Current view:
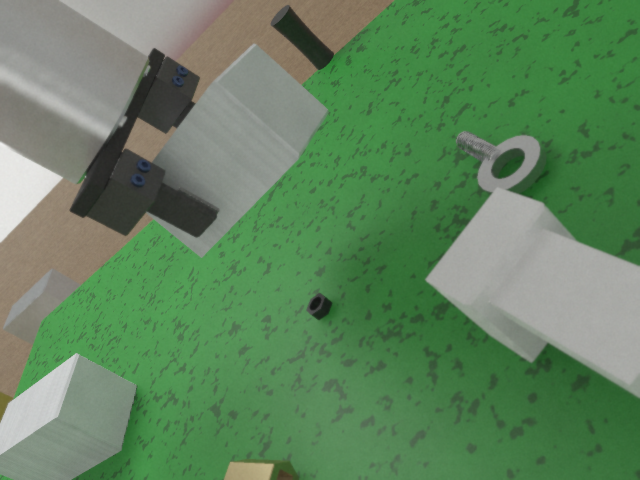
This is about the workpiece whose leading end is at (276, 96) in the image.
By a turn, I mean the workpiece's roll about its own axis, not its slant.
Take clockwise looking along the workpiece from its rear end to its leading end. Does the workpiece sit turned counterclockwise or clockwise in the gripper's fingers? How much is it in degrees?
counterclockwise, 16°
